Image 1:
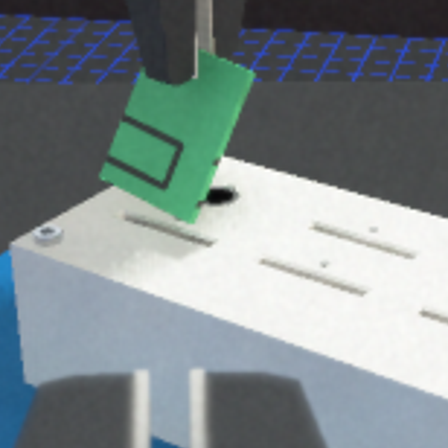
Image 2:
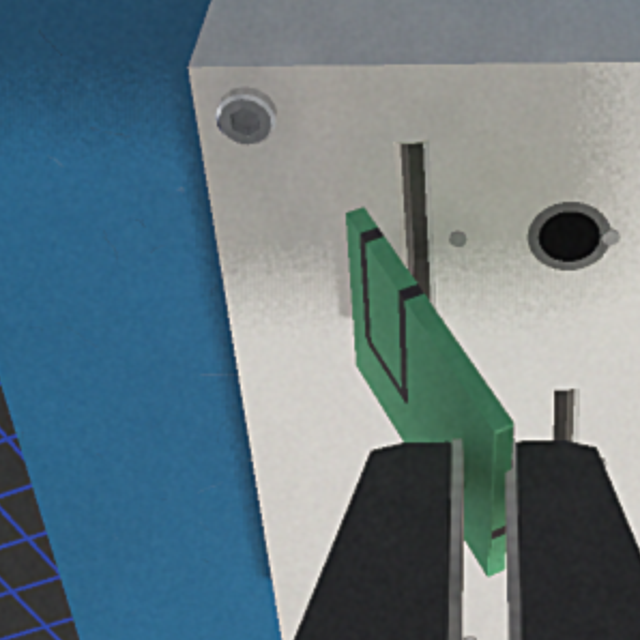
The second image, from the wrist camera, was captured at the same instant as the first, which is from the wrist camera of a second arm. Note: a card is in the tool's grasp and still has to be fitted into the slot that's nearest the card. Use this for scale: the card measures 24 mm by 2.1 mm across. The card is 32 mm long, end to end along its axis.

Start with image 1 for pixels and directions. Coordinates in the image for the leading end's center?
(145, 201)
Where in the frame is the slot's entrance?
(165, 227)
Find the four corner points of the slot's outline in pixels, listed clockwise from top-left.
(115, 215), (123, 210), (216, 240), (208, 245)
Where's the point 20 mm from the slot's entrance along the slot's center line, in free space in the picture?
(159, 138)
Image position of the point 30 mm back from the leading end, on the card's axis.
(201, 60)
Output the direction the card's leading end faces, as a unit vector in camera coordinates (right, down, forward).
[-0.37, 0.92, 0.14]
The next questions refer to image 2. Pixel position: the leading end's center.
(359, 289)
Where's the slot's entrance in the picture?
(416, 238)
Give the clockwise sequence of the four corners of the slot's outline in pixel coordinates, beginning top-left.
(399, 146), (423, 146), (431, 321), (410, 322)
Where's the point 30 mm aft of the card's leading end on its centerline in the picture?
(490, 491)
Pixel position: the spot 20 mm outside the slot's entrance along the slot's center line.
(409, 352)
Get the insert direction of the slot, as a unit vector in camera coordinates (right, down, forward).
[-0.01, -0.61, 0.79]
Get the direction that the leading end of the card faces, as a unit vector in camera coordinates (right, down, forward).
[-0.48, -0.65, 0.59]
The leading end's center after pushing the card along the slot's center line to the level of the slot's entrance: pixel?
(364, 243)
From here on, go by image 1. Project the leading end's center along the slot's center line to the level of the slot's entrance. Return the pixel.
(148, 239)
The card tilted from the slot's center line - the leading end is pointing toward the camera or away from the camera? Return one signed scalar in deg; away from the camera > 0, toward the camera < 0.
-16
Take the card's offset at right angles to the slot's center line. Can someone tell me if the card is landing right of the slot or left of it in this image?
It's landing left of it.
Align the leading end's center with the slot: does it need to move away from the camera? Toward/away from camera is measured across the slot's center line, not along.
Yes
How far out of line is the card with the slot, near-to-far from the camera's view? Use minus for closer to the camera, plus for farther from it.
-4.8 mm
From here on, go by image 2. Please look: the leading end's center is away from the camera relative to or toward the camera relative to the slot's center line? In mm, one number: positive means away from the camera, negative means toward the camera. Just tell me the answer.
1.3
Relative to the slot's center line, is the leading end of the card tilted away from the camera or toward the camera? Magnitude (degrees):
Toward, 6°
